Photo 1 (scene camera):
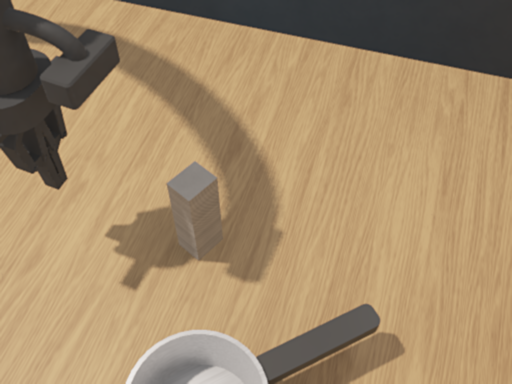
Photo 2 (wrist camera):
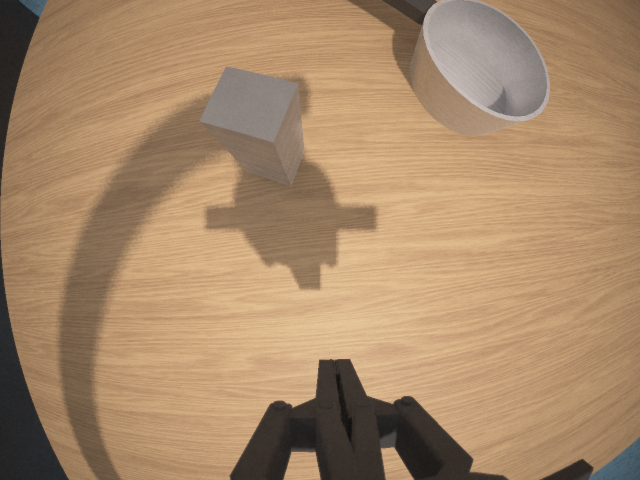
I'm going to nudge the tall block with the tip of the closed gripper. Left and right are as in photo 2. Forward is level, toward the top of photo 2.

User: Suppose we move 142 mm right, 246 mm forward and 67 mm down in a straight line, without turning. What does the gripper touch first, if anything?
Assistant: The pan
